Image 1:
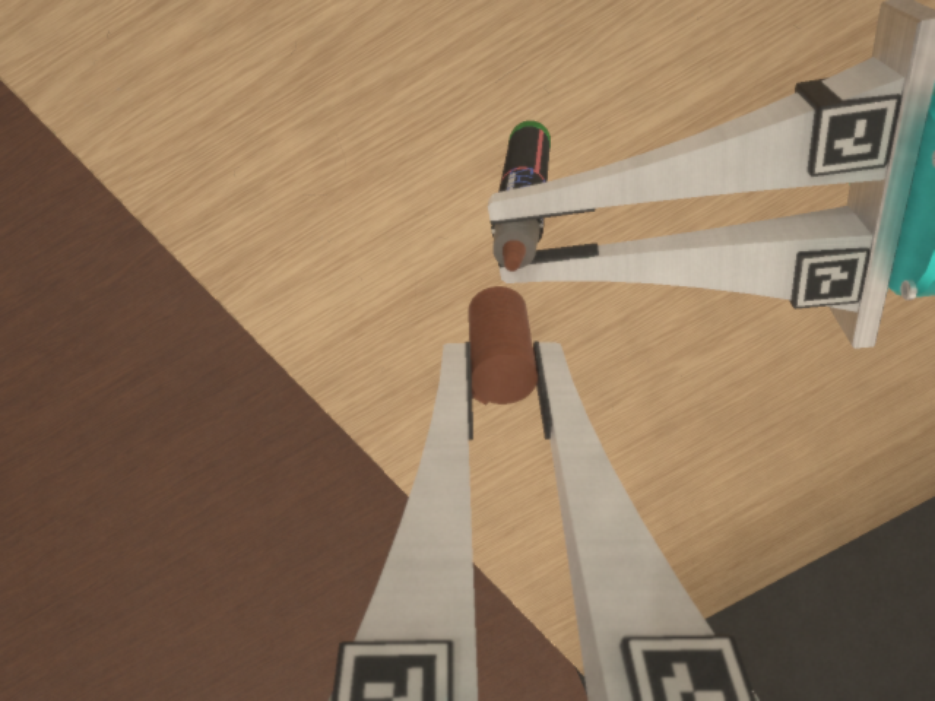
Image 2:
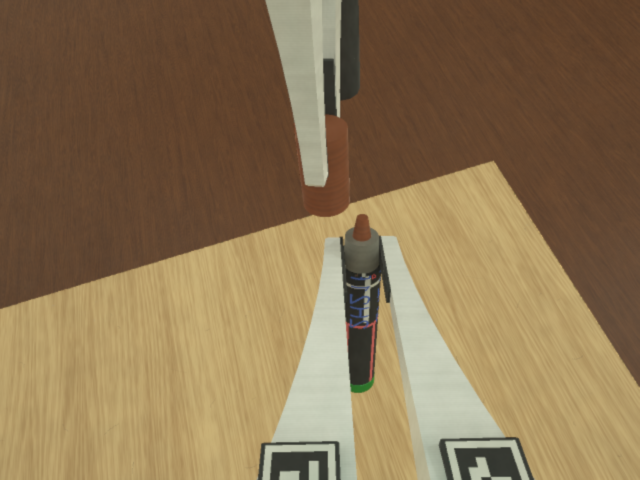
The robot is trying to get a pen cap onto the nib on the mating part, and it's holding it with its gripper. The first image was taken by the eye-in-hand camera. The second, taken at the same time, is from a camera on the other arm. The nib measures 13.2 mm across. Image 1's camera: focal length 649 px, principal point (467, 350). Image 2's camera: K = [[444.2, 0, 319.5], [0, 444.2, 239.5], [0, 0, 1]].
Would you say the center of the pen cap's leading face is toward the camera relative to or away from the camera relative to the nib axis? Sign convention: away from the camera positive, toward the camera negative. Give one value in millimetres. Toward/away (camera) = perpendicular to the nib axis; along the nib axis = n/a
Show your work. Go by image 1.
Image 1: leading end at (497, 310), nib at (512, 265)
Image 2: leading end at (326, 202), nib at (362, 217)
Let g be the gap along the axis, d the offset away from image 1's camera, and s the offset to the right in image 1
s ≈ -2.1 mm
In image 1 it looks 12.7 mm out along the axis: 0.52 g + 0.86 d + 0.01 s = 12.7
In image 2 it looks 4.8 mm out along the axis: 0.83 g + 0.1 d - 0.55 s = 4.8
Solving: g = 2.8 mm, d = 13.1 mm
=> 13.1
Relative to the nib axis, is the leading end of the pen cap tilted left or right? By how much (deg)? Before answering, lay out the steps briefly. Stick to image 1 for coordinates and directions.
Leading end at (497, 310)
20 mm back along its center line: (501, 356)
If it were straight, that would be at (489, 355)
The difference has a component of 12.0 px right
At about 3.98 px/mm, that's 12.0 / 3.98 = 3.0 mm
Its tail end leans asin(3.0 / 20) = 9° that way, so its leading end points left
=> Left, 9°
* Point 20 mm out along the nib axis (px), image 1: (505, 307)
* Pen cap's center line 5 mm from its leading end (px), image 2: (325, 190)
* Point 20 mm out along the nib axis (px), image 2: (364, 163)
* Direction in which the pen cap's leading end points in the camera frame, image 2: [0.07, 0.70, 0.71]
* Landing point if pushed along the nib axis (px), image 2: (326, 208)
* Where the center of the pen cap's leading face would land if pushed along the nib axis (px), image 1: (498, 304)
